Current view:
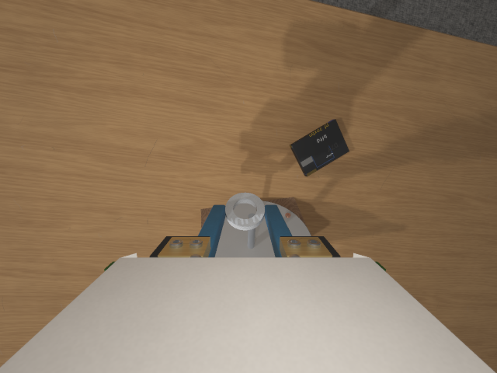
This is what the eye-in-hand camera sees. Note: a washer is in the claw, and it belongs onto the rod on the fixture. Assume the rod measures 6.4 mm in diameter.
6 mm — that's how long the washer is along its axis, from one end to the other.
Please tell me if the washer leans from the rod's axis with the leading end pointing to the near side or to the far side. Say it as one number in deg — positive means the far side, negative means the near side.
6
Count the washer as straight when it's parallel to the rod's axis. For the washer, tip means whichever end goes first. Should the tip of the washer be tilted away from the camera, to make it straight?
No
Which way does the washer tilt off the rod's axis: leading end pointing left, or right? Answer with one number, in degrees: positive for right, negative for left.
-1
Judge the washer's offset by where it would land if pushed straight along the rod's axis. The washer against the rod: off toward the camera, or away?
away
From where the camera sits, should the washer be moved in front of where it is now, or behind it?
in front
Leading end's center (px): (245, 212)
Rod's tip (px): (252, 216)
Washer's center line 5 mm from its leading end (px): (245, 209)
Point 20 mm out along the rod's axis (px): (252, 199)
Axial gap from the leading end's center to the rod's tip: 2 mm
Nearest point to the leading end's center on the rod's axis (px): (252, 215)
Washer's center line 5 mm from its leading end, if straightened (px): (245, 208)
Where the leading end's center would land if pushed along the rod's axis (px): (245, 214)
